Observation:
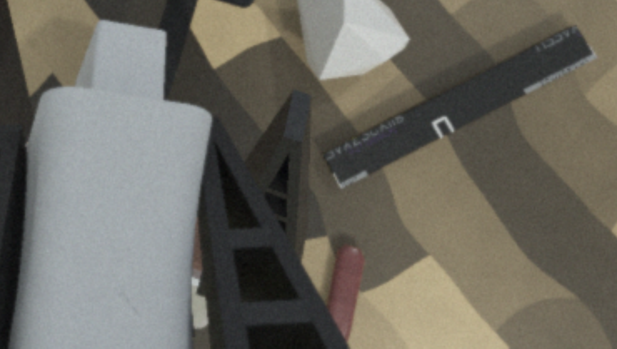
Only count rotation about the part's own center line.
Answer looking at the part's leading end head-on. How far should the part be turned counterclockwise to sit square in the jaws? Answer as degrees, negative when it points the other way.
-14
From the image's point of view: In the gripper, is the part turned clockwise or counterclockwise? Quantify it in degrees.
clockwise, 14 degrees
